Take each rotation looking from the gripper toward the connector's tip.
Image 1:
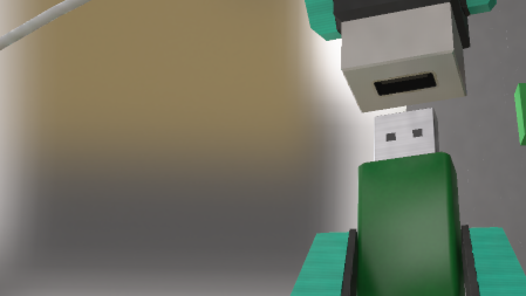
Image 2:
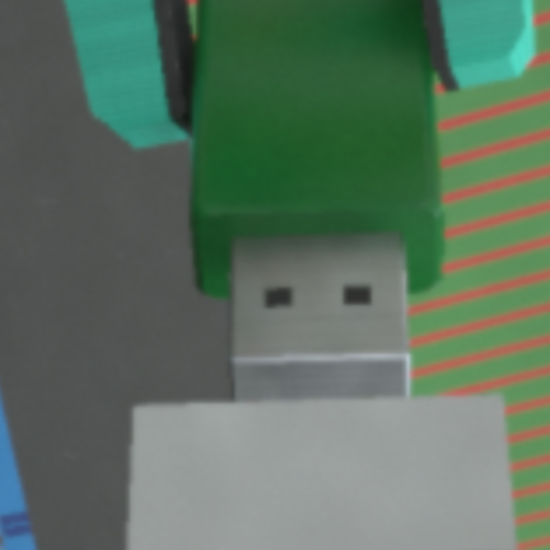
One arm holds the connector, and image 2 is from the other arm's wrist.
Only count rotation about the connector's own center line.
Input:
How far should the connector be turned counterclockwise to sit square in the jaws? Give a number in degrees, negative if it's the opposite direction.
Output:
-11

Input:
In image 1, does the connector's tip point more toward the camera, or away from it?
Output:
Away

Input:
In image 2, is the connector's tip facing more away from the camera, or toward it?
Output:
Toward
